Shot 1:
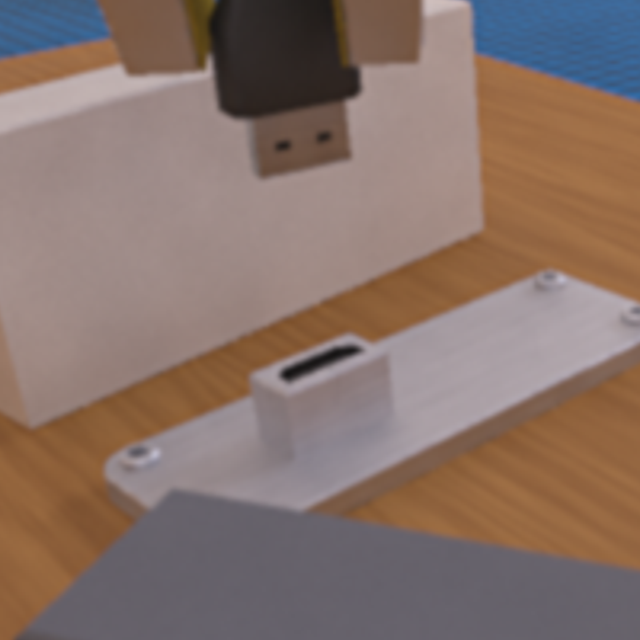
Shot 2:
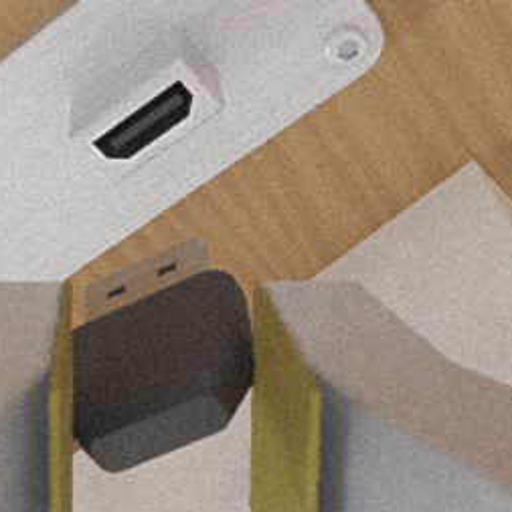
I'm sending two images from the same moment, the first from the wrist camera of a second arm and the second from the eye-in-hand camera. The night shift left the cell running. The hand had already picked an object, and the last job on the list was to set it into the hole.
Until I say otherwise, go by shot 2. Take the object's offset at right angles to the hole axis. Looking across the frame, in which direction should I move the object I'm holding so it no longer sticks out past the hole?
To the right.
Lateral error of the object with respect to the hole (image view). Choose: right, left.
Left
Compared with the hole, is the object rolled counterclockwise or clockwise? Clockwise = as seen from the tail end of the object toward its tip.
Clockwise
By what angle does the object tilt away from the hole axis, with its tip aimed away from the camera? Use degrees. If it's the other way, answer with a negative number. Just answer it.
0.0
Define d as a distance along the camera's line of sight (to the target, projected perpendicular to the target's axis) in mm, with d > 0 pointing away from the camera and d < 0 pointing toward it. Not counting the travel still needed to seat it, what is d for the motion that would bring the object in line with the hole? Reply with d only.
-4.0
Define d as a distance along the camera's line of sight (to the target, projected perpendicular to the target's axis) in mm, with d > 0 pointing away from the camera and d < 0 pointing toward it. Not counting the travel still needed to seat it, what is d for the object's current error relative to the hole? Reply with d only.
4.0
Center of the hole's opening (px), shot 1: (319, 361)
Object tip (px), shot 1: (300, 166)
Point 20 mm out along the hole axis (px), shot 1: (303, 237)
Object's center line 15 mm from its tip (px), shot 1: (286, 60)
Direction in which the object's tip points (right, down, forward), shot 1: [0.02, 0.86, 0.52]
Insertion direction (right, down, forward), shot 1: [0.02, 0.86, 0.52]
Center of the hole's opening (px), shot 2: (146, 124)
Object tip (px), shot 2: (149, 274)
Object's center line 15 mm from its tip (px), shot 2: (154, 357)
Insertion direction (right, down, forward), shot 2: [0.00, -0.49, 0.87]
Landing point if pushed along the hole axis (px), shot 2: (142, 151)
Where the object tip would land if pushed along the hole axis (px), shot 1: (324, 349)
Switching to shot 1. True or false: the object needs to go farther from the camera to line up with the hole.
False
